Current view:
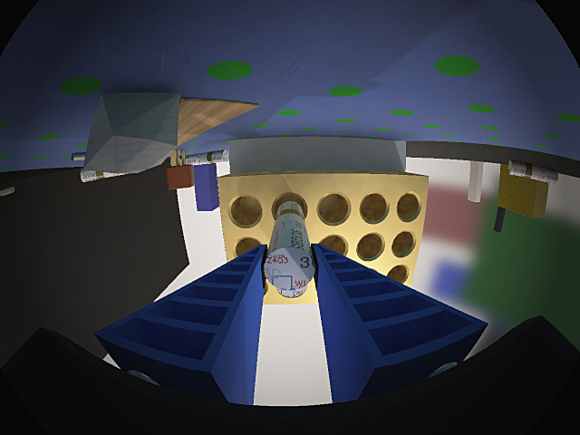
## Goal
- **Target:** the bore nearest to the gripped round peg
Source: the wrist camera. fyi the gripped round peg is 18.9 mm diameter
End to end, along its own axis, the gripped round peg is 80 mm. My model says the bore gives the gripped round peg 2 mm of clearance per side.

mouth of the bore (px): (289, 210)
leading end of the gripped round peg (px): (290, 213)
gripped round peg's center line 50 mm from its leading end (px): (289, 239)
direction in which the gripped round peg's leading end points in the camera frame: [0.02, -0.25, 0.97]
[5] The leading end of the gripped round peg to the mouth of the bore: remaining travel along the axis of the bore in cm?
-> Hard to tell from nearly end-on: about 0 to 0.6 cm. A side view would help.
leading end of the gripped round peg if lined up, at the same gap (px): (289, 210)
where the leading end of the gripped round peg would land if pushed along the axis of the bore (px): (290, 213)
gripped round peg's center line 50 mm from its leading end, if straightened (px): (291, 239)
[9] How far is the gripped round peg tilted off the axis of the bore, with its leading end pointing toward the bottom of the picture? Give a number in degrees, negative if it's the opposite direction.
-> 0
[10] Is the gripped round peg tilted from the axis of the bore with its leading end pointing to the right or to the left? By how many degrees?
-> right, 1 degree
